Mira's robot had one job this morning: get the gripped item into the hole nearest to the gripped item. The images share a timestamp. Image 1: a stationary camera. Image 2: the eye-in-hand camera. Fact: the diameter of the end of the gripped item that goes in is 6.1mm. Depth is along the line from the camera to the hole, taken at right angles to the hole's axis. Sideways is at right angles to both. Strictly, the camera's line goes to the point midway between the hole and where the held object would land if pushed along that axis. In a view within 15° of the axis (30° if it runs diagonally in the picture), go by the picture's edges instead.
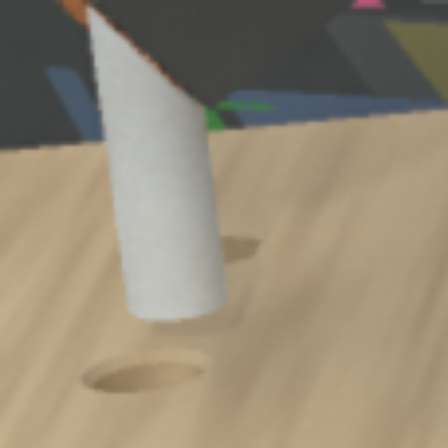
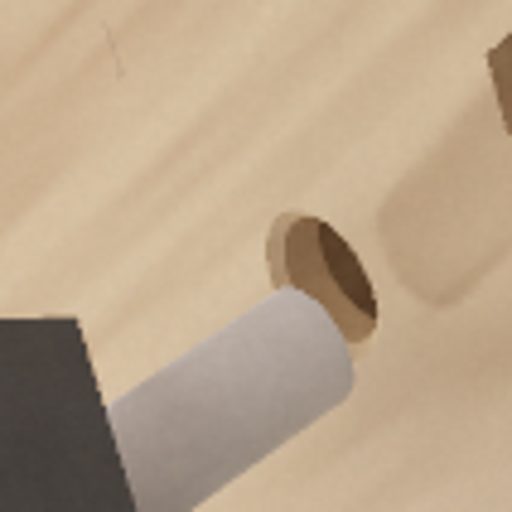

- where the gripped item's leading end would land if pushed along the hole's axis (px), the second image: (360, 312)
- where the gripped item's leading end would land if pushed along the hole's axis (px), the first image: (186, 358)
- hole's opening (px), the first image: (146, 370)

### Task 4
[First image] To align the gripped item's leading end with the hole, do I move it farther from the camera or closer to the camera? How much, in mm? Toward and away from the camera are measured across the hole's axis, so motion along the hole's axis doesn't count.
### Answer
closer, 1.1 mm

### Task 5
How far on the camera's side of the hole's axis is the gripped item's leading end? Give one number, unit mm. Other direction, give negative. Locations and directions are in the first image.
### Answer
-1.1
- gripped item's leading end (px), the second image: (310, 345)

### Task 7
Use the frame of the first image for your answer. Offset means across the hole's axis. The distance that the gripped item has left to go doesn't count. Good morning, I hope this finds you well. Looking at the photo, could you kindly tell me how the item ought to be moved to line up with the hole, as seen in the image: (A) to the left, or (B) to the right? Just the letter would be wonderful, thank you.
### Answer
A

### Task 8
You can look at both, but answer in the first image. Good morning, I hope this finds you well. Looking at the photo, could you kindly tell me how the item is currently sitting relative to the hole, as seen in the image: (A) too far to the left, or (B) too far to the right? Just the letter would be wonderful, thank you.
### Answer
B
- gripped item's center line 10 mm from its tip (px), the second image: (160, 449)
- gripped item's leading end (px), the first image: (178, 302)

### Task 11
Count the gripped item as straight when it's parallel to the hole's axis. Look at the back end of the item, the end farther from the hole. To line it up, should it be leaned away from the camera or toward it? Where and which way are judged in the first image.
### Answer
Away

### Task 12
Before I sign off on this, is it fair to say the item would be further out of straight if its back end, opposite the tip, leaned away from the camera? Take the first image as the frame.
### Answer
No
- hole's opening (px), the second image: (321, 285)
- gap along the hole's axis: 3.6 mm

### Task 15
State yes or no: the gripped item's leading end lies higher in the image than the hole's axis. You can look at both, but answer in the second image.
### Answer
no

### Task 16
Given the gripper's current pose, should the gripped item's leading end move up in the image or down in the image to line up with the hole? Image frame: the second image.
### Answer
up
